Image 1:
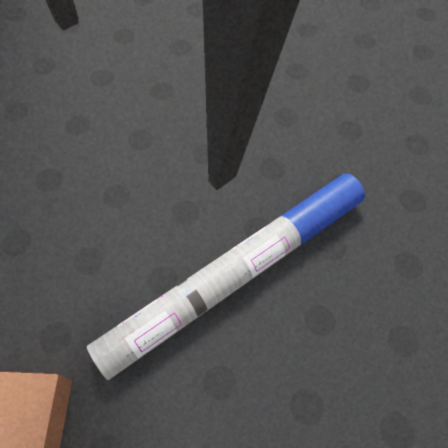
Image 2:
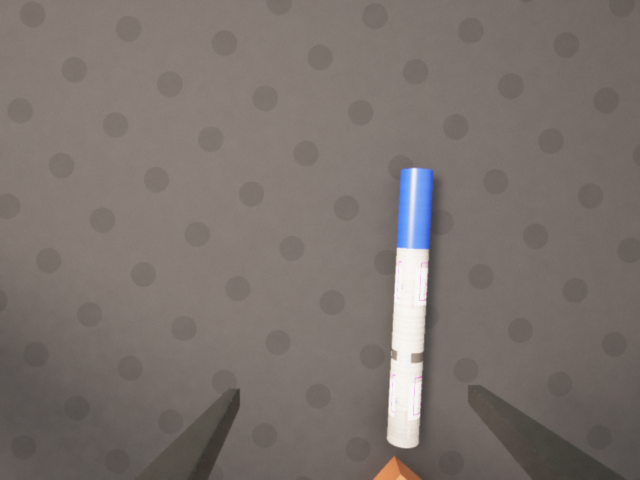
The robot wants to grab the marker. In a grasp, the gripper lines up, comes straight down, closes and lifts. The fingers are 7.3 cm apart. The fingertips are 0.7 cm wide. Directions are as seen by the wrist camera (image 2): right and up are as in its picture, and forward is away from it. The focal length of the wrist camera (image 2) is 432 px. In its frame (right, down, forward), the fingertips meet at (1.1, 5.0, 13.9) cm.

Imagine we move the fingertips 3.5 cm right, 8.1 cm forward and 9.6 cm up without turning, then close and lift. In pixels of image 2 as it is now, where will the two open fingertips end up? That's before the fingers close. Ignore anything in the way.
(338, 150) and (481, 148)

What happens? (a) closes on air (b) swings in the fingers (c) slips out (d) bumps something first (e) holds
a
